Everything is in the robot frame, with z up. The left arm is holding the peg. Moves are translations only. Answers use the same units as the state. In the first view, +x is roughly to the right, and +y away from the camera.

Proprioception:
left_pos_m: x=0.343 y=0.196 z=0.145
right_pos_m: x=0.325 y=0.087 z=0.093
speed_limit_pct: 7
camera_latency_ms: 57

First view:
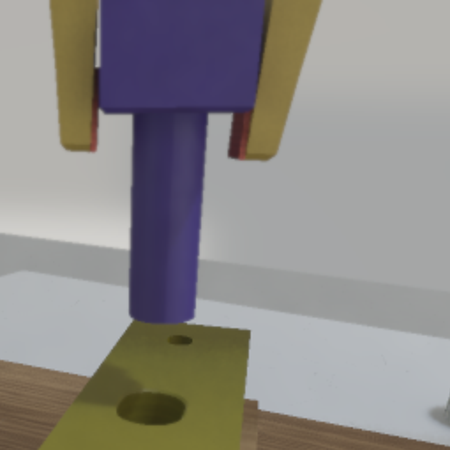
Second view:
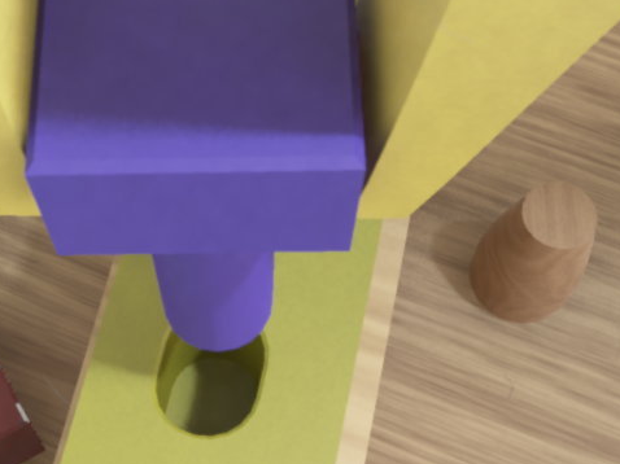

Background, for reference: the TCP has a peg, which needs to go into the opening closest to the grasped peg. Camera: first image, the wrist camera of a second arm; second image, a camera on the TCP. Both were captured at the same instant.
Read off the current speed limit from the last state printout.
7%

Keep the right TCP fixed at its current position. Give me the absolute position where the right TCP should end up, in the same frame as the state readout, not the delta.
x=0.325 y=0.087 z=0.093

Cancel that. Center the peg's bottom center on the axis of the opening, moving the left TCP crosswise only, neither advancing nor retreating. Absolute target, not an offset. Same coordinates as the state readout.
x=0.342 y=0.190 z=0.145
